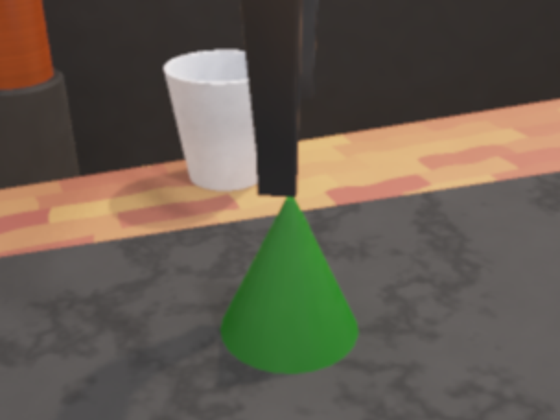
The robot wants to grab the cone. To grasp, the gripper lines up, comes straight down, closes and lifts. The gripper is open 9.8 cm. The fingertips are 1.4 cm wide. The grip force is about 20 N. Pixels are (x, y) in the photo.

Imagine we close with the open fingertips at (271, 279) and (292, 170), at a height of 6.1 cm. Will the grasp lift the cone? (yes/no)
yes
